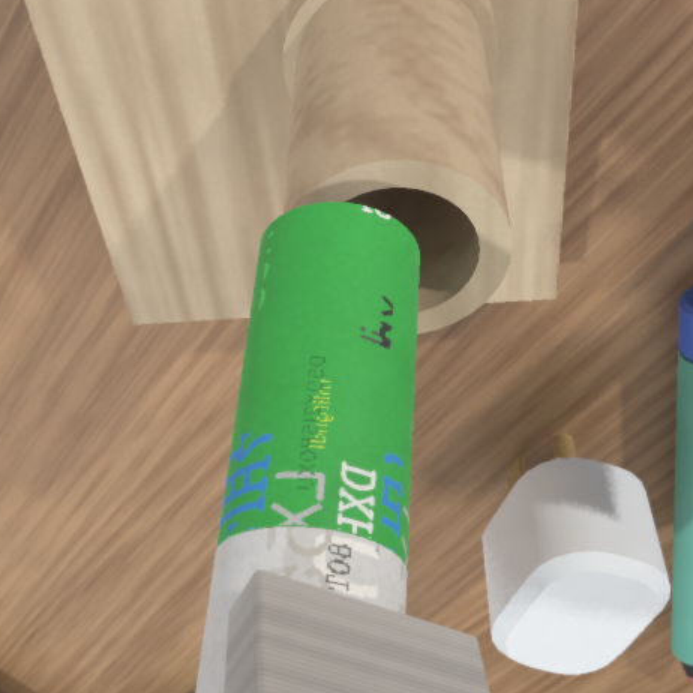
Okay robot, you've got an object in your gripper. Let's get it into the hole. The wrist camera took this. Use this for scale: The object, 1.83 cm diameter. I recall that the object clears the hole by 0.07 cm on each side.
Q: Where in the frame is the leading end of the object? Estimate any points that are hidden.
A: [339, 253]
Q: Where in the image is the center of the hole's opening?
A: [395, 255]
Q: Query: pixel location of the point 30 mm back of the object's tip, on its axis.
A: [317, 490]
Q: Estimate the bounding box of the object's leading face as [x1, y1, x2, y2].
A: [260, 199, 419, 300]
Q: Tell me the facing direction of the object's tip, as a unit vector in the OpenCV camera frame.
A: [0.11, -0.84, 0.52]
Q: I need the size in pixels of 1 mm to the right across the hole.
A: 8.6
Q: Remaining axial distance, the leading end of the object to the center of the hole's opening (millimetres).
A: 3 mm
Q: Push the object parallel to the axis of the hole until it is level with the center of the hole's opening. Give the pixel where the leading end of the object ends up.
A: [339, 236]
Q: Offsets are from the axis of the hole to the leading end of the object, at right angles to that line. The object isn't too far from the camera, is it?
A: No, it isn't.
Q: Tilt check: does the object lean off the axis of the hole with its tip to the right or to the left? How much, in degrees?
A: right, 3.4 degrees
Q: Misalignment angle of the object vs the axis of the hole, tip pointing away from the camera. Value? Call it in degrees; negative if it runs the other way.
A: -10.6
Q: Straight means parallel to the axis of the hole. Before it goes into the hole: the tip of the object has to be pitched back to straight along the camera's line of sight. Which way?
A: Away from the lens
